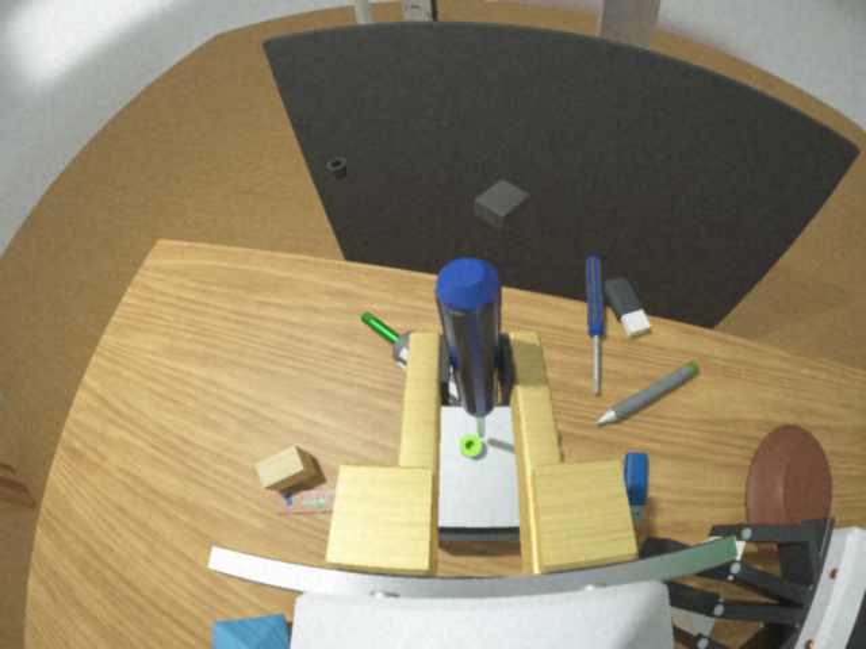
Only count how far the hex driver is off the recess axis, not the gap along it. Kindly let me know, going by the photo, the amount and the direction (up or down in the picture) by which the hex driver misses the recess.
Up, 4.8 mm

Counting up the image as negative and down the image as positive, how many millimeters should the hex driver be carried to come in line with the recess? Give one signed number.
+4.8 mm

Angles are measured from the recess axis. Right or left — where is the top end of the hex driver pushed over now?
It is pushed over to the left.

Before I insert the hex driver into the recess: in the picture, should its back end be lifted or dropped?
Dropped

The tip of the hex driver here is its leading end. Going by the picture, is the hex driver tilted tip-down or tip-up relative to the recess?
tip-down

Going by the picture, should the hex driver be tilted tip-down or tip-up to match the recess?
tip-up

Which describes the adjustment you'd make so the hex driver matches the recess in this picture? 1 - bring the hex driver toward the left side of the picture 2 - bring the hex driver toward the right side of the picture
1

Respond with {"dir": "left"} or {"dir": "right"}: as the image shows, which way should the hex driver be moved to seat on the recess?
{"dir": "left"}
